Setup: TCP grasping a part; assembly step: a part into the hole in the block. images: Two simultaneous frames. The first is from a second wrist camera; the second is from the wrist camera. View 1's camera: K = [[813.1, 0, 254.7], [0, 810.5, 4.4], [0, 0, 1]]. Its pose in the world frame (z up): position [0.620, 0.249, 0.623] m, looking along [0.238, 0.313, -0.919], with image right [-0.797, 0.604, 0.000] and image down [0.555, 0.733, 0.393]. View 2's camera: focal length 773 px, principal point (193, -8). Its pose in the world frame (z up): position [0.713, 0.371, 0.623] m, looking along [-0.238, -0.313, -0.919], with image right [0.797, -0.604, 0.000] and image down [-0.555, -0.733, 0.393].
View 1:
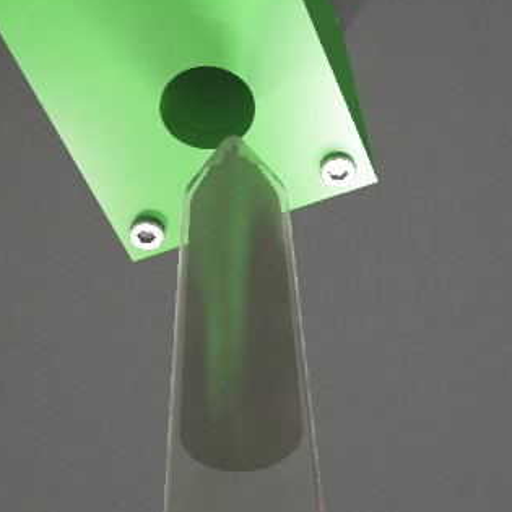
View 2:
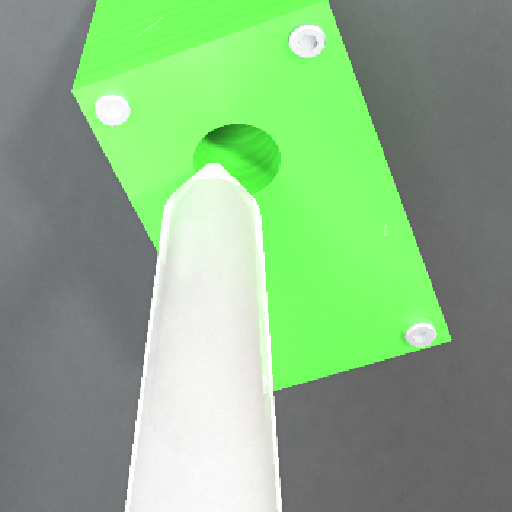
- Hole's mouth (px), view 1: (207, 108)
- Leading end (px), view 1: (233, 145)
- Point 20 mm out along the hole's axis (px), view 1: (200, 178)
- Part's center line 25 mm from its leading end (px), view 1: (236, 259)
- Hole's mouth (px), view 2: (236, 160)
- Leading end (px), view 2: (213, 172)
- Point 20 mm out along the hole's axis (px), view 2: (243, 235)
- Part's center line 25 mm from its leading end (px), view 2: (210, 267)
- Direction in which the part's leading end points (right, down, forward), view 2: [0.04, -0.33, 0.94]
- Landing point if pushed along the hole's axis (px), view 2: (212, 148)
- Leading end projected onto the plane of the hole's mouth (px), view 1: (234, 122)
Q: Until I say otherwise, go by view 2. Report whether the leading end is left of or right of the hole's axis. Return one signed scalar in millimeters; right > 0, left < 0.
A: -4
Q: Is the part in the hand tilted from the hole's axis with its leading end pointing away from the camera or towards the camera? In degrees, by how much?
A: Away, 4°
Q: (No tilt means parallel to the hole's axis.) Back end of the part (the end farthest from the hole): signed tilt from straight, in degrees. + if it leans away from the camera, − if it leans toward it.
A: -4°
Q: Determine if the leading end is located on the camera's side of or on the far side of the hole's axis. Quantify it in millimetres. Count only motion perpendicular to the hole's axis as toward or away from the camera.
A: Camera's side, 3 mm
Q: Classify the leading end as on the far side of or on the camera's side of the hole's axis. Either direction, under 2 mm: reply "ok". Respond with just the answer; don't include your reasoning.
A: Camera's side
